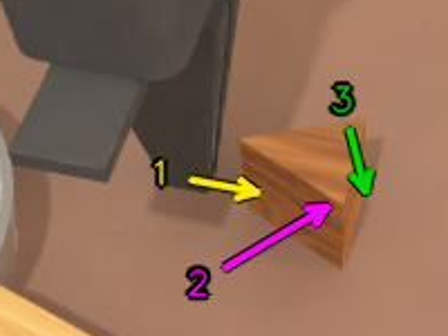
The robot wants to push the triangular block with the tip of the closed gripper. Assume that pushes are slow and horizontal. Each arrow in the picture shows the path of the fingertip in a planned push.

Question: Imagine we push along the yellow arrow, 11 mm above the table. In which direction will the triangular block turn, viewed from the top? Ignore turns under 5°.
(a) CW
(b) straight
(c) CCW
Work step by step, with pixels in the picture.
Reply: The push goes from (191, 179) to (256, 192).
In the picture, it goes mostly right.
The center of mass is at (316, 189). Projected to the push's height, it's at (317, 203).
The push's line passes through the center of mass.
Pushing right, through the center of mass, slides it with almost no turn.
Answer: b
